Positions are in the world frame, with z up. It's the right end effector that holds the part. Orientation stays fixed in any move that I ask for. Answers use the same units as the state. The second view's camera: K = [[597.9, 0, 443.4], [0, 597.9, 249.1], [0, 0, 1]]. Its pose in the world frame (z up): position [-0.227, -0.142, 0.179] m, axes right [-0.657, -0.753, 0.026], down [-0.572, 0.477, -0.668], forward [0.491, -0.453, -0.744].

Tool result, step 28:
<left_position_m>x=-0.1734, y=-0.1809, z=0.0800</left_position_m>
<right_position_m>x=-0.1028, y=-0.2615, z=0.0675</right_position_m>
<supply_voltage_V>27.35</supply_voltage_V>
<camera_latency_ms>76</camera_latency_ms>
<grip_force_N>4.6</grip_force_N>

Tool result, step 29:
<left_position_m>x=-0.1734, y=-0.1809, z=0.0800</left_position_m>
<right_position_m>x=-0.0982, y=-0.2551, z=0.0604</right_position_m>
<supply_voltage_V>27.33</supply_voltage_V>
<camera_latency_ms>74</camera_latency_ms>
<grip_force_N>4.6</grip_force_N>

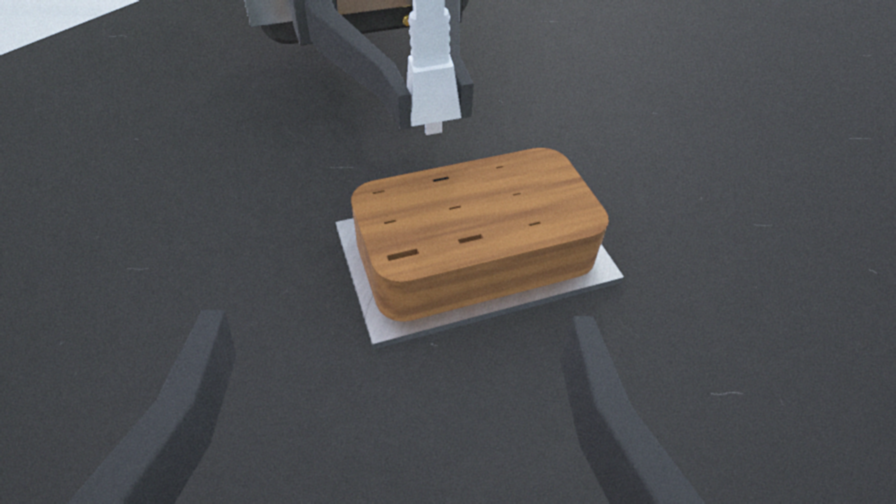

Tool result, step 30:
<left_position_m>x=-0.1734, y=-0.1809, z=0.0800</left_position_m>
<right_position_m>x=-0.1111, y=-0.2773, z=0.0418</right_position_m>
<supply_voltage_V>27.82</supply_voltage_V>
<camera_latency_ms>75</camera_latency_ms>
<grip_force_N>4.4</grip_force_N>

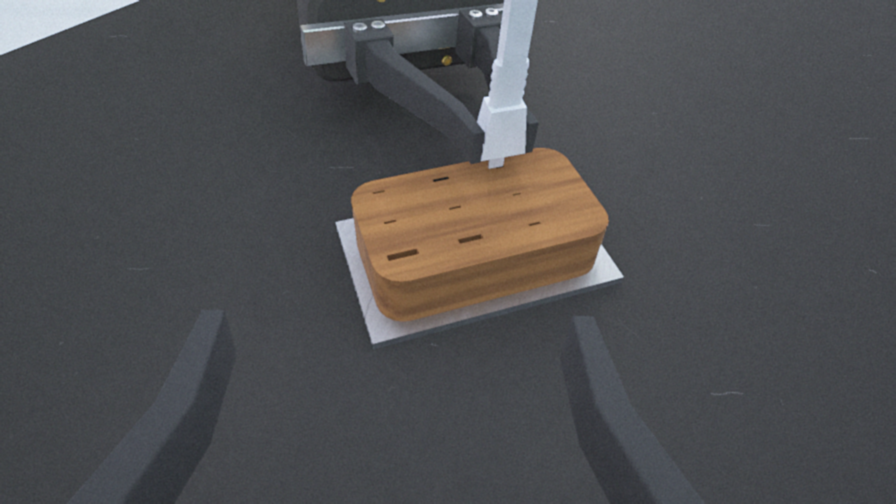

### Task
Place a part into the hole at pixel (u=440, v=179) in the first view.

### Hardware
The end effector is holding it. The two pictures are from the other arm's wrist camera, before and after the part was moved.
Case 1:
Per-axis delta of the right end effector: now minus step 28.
x=-0.0083, y=-0.0158, z=-0.0257
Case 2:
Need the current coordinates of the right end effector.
x=-0.1111, y=-0.2773, z=0.0418
